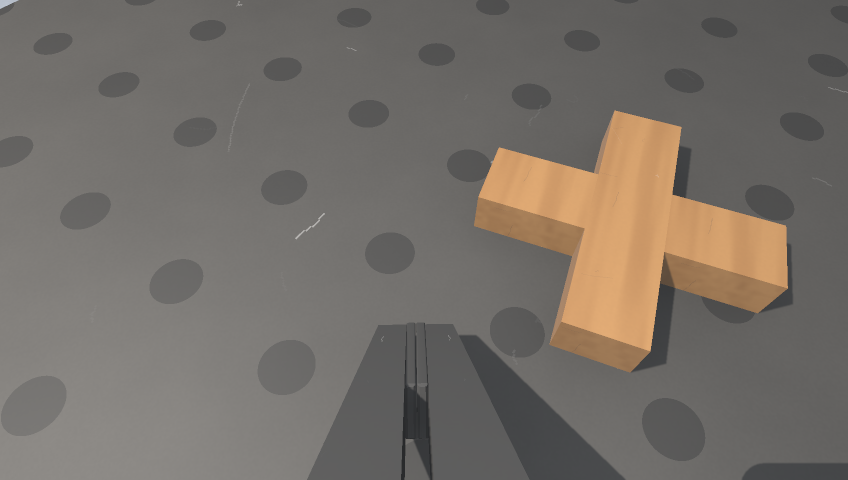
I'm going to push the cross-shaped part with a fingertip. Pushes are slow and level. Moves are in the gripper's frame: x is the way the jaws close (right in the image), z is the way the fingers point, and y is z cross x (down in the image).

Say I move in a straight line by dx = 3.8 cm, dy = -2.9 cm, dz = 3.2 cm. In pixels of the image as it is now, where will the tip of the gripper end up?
(544, 205)

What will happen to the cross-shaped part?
It slides, and turns clockwise by about 10° (seen from above).
